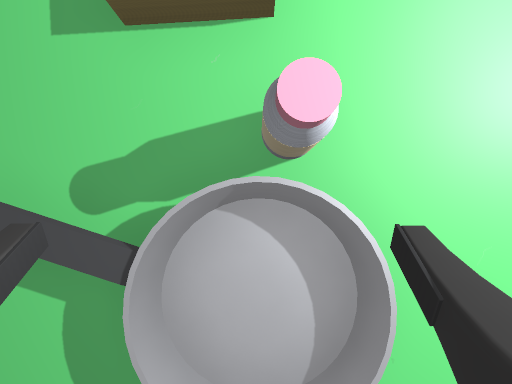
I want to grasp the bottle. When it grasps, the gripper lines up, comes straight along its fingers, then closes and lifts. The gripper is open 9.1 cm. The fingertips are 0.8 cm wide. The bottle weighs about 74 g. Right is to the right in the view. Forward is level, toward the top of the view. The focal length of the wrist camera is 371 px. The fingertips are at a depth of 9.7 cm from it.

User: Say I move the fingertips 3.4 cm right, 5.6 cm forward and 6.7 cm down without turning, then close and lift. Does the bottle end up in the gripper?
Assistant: Yes

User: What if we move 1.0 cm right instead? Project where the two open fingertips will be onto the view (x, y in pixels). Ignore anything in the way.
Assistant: (85, 233) and (431, 235)

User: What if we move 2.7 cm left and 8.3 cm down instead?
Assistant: (88, 217) and (275, 218)
